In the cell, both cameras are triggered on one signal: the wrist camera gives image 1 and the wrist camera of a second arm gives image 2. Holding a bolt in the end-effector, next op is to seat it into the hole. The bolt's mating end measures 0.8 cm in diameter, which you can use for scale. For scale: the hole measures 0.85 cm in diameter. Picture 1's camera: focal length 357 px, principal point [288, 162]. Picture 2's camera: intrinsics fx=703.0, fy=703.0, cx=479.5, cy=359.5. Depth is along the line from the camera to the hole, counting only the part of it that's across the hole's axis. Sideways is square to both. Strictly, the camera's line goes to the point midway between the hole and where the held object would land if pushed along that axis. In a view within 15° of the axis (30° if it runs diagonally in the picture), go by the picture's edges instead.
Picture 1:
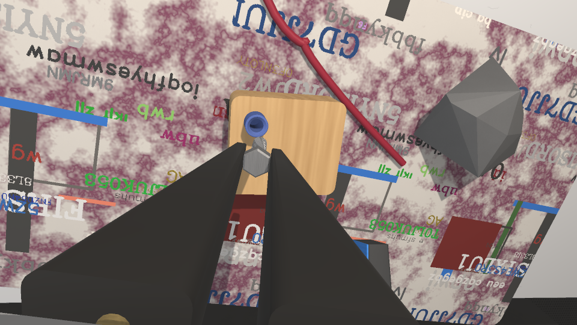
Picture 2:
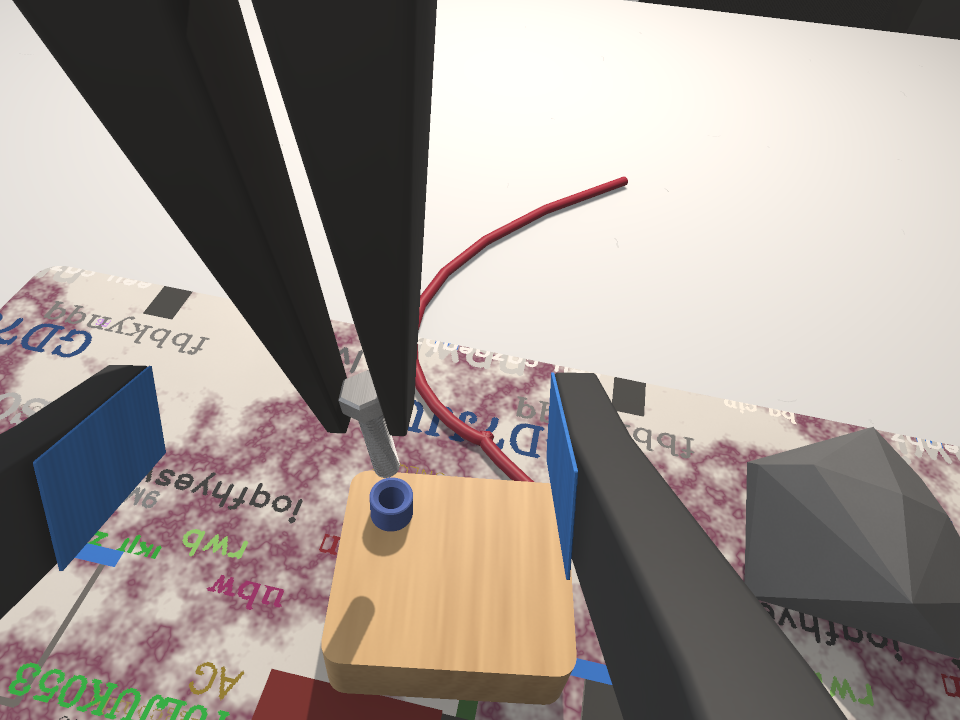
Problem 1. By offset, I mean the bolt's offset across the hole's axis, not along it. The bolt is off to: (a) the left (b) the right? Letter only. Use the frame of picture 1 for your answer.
a
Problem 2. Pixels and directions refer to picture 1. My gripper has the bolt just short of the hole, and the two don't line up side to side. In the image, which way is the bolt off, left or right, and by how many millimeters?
Left, 2 mm
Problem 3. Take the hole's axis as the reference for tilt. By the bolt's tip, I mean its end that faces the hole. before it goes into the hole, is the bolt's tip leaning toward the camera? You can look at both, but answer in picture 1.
no
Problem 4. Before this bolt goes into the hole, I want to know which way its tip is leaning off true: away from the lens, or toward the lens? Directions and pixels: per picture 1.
Away from the lens
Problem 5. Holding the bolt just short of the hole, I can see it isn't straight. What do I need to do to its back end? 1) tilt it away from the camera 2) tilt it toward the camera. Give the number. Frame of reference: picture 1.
1
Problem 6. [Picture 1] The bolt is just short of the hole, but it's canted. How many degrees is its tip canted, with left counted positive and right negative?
-8°
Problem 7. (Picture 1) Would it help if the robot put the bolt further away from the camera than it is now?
No
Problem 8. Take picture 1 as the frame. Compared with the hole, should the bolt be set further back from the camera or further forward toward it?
Further forward
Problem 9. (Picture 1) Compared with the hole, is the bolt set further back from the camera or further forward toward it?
Further back
